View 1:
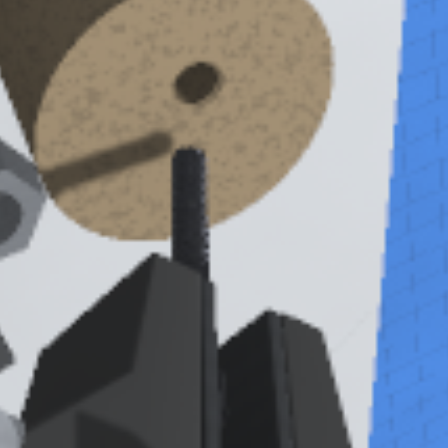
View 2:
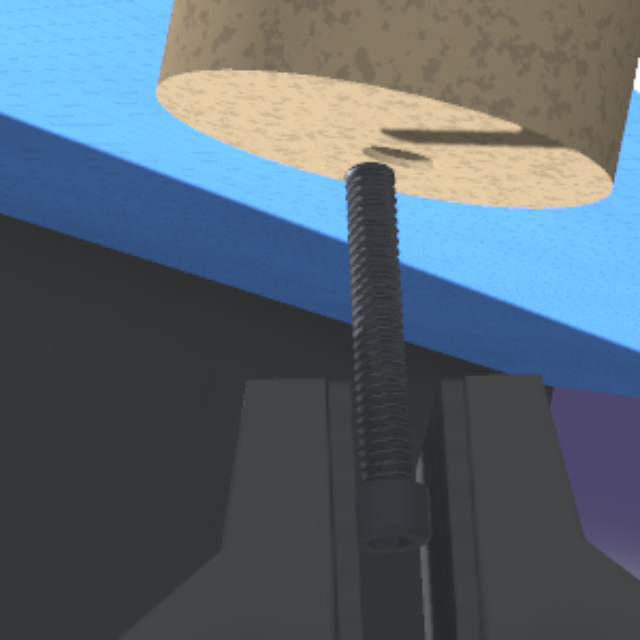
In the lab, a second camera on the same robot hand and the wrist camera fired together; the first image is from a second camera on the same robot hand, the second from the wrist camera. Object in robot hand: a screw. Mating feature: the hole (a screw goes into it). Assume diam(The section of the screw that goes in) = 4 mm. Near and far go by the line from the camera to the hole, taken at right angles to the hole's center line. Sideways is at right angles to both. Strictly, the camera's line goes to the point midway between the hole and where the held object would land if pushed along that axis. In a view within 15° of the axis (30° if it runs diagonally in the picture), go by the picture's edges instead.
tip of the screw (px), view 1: (189, 157)
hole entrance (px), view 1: (197, 86)
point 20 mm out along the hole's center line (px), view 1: (277, 203)
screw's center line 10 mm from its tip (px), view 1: (190, 231)
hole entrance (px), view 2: (400, 158)
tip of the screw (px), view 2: (369, 173)
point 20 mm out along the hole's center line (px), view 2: (352, 398)
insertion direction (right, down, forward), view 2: [0.20, -0.98, -0.02]
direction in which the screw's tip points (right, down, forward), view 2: [-0.05, -0.96, 0.29]
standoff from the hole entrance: 3 mm
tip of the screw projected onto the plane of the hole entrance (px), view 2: (377, 134)
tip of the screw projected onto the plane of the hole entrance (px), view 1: (179, 140)
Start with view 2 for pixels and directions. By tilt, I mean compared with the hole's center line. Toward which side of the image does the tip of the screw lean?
Left
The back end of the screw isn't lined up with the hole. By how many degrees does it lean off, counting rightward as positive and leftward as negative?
+13.1°
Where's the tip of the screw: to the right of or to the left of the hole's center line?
left
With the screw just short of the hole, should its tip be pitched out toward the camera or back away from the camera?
Out toward the camera
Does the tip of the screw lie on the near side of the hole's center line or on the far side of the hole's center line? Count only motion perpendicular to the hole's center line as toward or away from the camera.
near side
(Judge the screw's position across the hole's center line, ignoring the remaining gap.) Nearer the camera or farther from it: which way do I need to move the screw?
Farther from it.
